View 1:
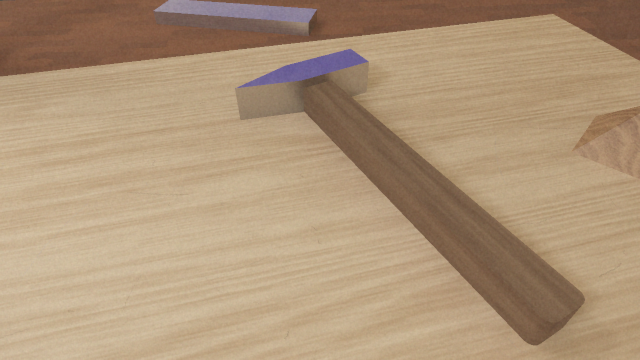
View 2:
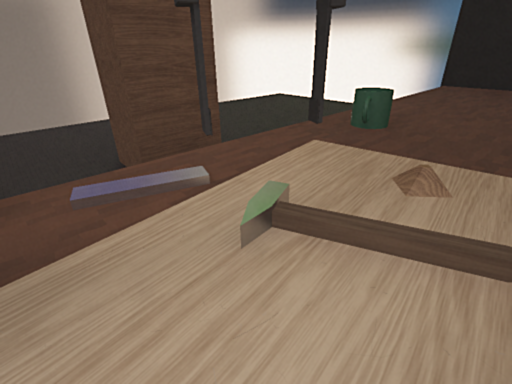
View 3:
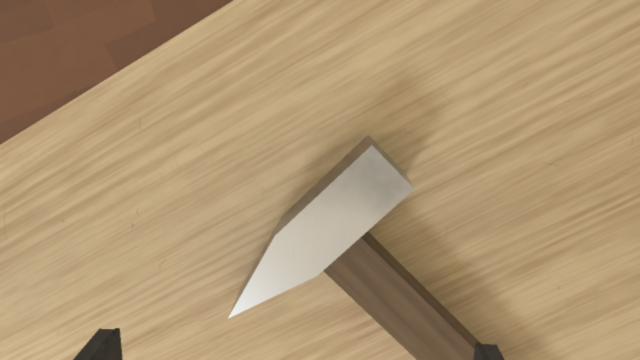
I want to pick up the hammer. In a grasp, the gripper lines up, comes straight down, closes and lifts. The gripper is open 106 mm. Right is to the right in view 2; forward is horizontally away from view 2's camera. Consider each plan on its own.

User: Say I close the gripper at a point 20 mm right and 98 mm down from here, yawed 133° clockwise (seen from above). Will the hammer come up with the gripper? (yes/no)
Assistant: yes

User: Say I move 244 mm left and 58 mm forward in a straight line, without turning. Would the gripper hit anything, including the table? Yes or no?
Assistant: No

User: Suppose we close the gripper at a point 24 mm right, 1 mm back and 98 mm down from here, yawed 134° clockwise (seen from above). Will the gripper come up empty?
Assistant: No.
